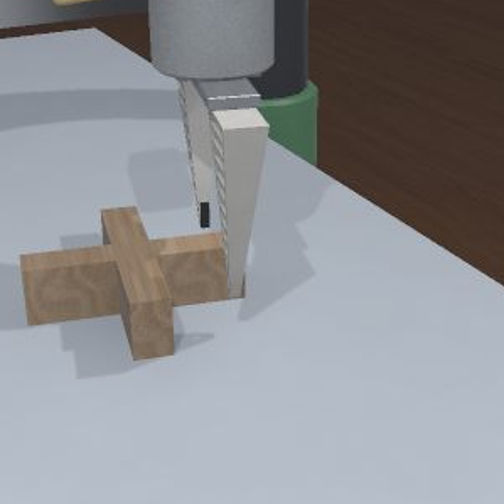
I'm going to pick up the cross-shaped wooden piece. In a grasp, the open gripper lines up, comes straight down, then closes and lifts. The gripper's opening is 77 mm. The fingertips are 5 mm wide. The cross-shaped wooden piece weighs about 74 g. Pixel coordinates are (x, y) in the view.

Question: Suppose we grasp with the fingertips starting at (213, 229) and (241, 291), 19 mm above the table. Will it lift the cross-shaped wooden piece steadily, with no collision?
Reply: Yes
